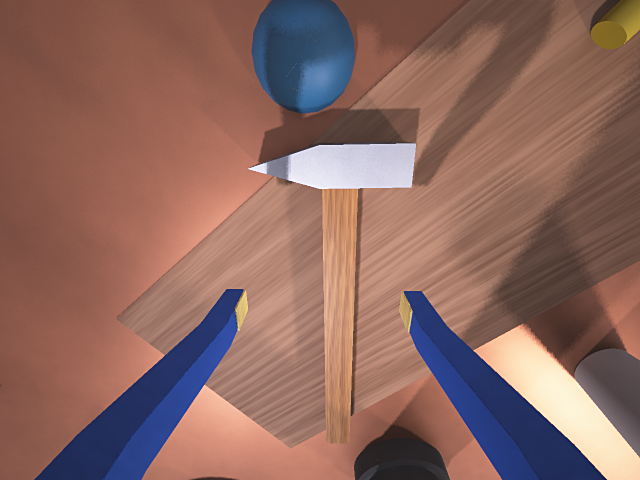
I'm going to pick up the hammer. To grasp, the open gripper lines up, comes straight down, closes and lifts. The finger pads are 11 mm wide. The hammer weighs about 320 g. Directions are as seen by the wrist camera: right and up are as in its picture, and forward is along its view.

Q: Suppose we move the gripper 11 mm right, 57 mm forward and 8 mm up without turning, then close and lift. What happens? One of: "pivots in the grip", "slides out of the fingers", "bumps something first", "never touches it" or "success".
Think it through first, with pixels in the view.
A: Open fingertips: (285, 270) and (391, 271)
Their height above the table: 7 mm
Way in: clear.
The fingers overlap it by 10 mm from their tips.
Width at the pads: 20 mm
Once gripped, the pads press on it head-on.
Weight: about 320 g
Center of mass: (343, 195), 52 mm horizontally from the middle of where it's gripped
The pads can hold that.
Answer: success

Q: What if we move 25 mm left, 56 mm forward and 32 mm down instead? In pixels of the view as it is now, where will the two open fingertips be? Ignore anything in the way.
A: (232, 329) and (339, 330)

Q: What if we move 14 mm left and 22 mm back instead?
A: (197, 311) and (381, 313)
